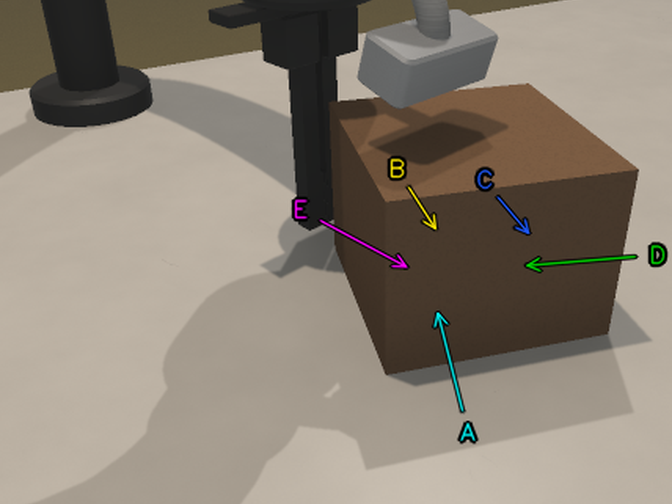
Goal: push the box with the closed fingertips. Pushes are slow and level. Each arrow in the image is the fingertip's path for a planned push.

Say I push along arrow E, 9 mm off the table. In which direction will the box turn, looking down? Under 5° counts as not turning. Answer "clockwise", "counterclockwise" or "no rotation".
counterclockwise
